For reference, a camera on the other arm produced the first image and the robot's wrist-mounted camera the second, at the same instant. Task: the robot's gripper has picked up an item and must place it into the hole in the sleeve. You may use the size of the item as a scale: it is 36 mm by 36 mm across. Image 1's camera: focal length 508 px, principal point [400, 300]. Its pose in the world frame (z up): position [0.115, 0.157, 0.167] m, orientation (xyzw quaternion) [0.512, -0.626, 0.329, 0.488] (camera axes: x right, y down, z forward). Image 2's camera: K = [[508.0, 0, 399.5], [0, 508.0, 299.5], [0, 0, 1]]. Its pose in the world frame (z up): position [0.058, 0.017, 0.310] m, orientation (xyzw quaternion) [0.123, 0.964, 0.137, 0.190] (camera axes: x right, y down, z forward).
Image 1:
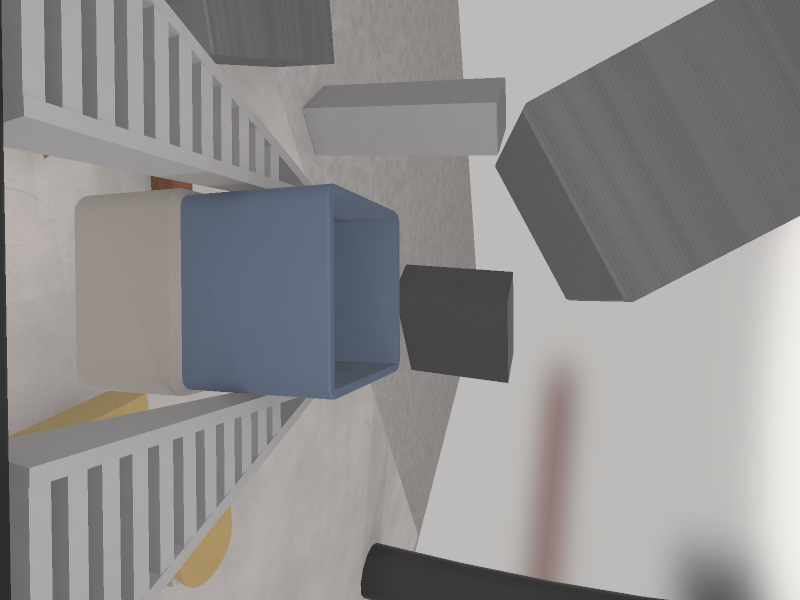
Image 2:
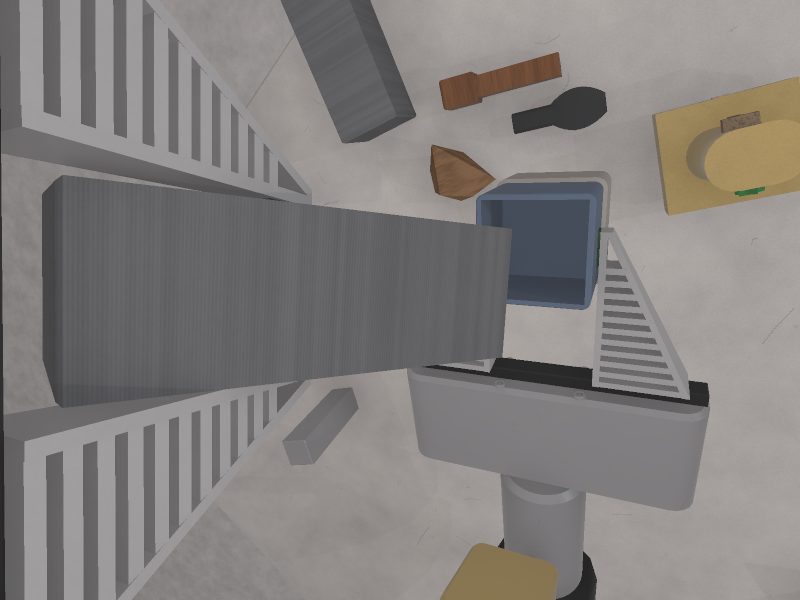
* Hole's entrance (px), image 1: [370, 291]
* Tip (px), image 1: [548, 221]
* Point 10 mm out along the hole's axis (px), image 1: [413, 291]
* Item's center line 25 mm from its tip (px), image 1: [664, 159]
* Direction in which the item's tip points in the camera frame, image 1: [-0.88, 0.47, 0.05]
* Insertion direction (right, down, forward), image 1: [-0.95, 0.00, 0.32]
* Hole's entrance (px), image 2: [532, 252]
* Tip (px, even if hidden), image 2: [463, 288]
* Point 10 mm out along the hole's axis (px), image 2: [526, 258]
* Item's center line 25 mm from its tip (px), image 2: [399, 287]
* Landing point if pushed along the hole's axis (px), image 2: [494, 257]
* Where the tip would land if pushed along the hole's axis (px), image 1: [365, 229]
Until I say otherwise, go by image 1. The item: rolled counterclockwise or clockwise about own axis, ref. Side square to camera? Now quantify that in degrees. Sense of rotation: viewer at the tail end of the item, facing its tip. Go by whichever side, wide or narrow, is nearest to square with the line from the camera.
1° clockwise
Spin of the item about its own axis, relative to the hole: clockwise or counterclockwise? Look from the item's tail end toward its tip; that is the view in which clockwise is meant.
Counterclockwise
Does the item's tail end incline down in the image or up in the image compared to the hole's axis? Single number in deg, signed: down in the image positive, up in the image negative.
-27
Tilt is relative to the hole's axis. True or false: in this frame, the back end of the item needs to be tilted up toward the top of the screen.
False
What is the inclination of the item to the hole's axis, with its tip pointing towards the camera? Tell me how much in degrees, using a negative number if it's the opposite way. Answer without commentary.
17
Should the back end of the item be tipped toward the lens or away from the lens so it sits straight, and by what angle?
Toward the lens, 17°
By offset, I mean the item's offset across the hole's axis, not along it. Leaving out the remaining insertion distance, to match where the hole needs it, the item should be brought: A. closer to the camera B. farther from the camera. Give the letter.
B
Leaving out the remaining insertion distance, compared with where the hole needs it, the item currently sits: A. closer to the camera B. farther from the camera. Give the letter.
A
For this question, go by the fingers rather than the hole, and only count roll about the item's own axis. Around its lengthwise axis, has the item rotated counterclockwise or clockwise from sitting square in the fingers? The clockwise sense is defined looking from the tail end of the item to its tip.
Clockwise
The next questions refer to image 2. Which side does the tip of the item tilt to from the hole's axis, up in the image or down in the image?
Down
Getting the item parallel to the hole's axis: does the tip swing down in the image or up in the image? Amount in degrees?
12° up
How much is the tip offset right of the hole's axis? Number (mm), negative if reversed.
-13.4
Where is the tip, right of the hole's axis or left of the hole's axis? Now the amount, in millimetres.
13.4 mm left
